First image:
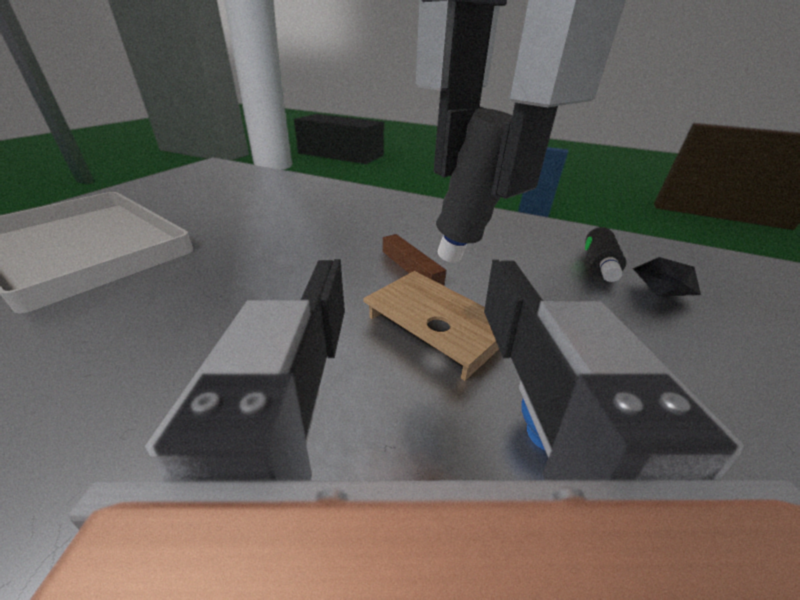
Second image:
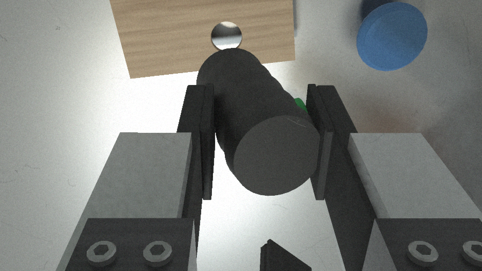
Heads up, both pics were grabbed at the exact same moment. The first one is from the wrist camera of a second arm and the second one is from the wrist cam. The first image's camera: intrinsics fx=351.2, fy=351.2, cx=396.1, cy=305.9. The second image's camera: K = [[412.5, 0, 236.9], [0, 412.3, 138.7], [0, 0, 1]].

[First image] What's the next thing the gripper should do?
Tilt the held fitting's tail end 11° to the left and 7° further from the camera, pivoting on its tip. Move the held fitting 3 mm nearer to the camera. Then guide it straight in.
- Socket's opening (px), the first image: (439, 323)
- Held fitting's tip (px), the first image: (449, 254)
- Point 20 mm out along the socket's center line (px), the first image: (442, 298)
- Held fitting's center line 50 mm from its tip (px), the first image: (481, 171)
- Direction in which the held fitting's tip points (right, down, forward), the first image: [-0.20, 0.68, 0.71]
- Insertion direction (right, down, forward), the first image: [-0.03, 0.80, 0.60]
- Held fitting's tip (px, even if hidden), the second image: (221, 66)
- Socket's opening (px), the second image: (226, 37)
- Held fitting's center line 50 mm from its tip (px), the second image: (254, 119)
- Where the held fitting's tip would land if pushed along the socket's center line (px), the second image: (223, 32)
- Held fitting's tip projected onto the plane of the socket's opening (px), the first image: (440, 321)

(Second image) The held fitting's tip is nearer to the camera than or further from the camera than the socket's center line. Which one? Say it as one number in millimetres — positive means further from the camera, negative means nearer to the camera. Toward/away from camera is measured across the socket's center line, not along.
-2

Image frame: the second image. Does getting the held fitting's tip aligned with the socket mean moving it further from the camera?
Yes
